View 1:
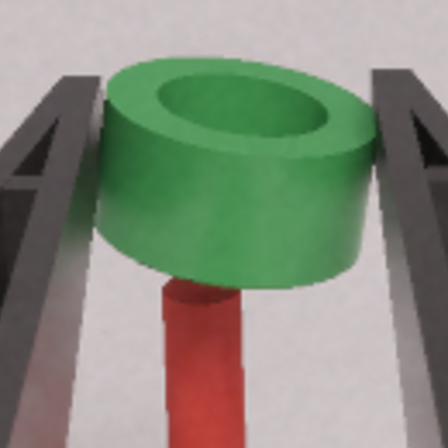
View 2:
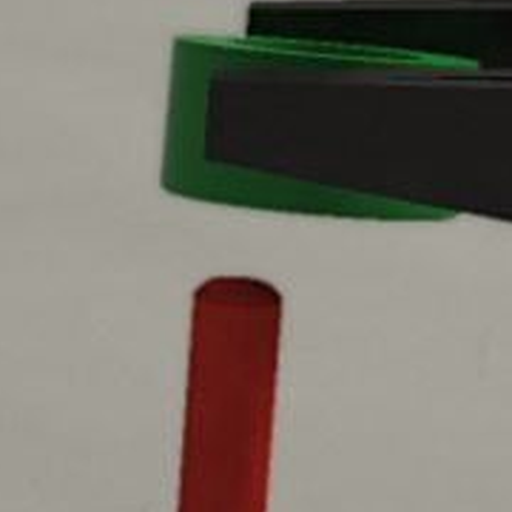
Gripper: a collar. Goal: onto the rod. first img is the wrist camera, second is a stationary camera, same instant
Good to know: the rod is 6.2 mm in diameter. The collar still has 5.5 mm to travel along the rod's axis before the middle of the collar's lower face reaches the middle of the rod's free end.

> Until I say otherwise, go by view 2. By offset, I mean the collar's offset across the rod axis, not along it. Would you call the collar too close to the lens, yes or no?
No
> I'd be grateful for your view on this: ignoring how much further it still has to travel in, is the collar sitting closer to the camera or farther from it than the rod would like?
farther
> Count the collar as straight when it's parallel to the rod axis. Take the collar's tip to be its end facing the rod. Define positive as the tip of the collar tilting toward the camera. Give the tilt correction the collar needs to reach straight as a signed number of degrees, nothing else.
-9.1
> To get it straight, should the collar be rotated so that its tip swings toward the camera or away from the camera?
Away from the camera
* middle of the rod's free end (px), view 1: (201, 279)
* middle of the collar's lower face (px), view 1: (225, 232)
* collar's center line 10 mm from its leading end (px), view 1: (242, 107)
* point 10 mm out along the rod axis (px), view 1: (196, 156)
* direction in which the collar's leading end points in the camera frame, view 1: [-0.12, 0.97, 0.23]
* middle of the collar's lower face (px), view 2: (309, 203)
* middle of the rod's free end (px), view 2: (238, 284)
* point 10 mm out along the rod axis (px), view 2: (250, 139)
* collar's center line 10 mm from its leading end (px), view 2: (325, 53)
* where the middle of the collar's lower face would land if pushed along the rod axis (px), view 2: (303, 282)
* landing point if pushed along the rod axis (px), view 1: (227, 301)
